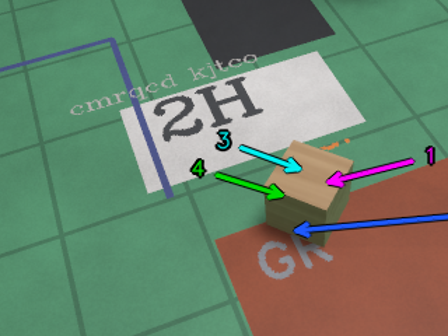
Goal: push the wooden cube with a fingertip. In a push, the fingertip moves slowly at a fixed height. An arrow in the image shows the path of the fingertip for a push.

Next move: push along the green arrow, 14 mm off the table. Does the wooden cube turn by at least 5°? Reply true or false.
true

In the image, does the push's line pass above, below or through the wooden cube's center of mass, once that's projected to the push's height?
Below it

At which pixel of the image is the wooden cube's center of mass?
(308, 193)

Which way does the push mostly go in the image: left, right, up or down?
right
